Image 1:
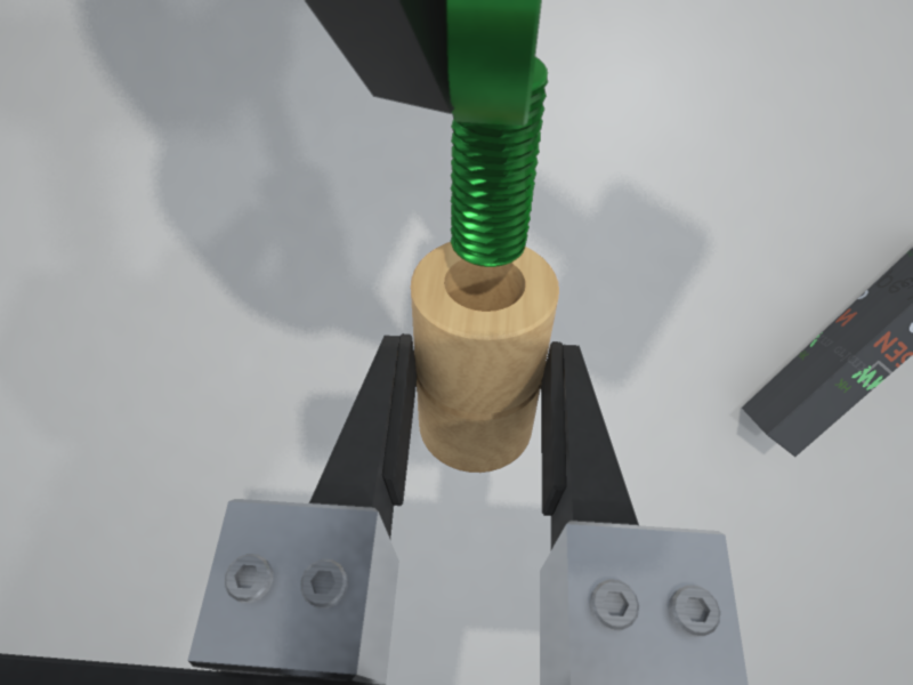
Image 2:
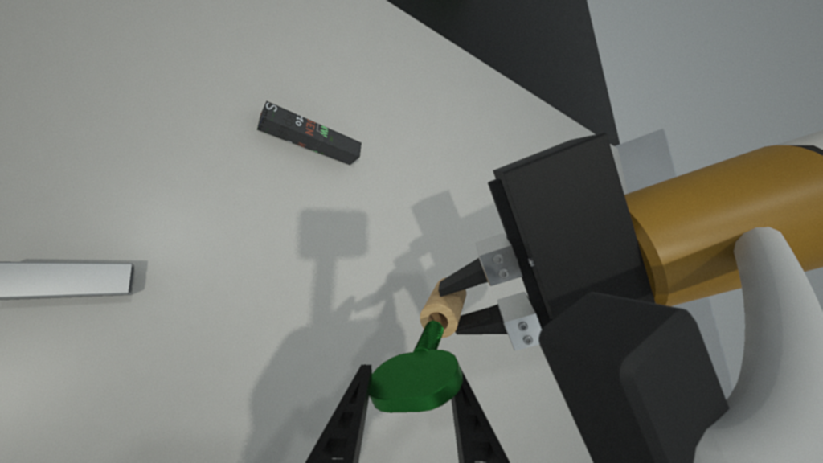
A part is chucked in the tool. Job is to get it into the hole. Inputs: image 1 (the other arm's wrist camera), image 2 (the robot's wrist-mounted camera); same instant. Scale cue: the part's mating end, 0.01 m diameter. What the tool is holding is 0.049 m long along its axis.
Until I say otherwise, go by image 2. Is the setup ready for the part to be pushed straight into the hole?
Yes. It's lined up and straight, so push it straight in.
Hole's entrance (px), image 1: [484, 282]
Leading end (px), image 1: [488, 243]
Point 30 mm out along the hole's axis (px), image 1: [499, 63]
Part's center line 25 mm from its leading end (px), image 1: [502, 44]
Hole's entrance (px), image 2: [437, 321]
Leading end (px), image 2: [434, 328]
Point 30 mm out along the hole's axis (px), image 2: [422, 358]
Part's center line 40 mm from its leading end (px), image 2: [410, 386]
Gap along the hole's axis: 6.8 mm
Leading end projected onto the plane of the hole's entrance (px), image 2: [437, 321]
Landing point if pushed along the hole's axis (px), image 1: [485, 282]
